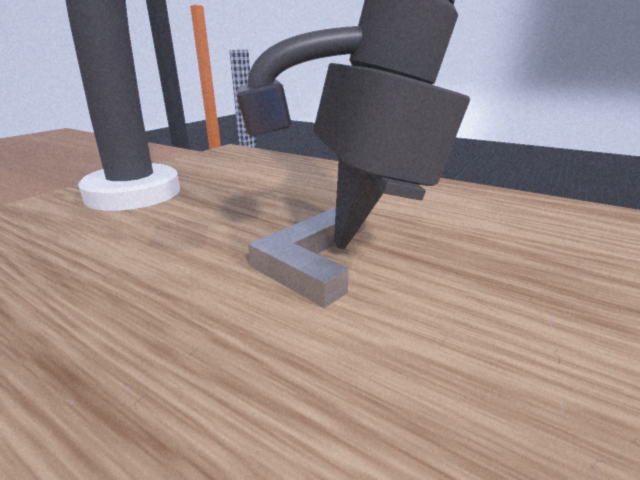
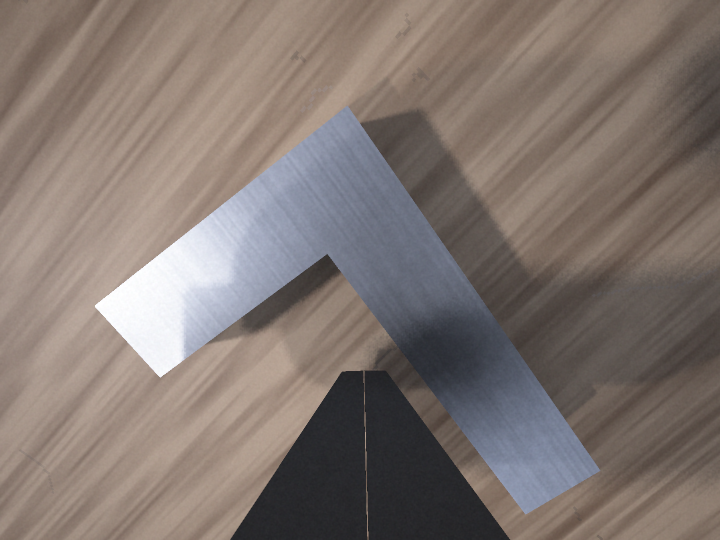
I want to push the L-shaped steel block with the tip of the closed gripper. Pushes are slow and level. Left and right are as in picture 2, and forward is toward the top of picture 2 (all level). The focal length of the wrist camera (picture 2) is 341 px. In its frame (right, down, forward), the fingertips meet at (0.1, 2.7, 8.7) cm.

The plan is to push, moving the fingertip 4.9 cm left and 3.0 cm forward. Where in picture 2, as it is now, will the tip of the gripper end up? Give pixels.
(156, 262)

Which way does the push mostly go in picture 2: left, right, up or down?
left

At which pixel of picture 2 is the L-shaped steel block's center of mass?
(371, 305)

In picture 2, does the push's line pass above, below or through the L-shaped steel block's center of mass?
Below it

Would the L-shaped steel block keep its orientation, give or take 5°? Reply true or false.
false
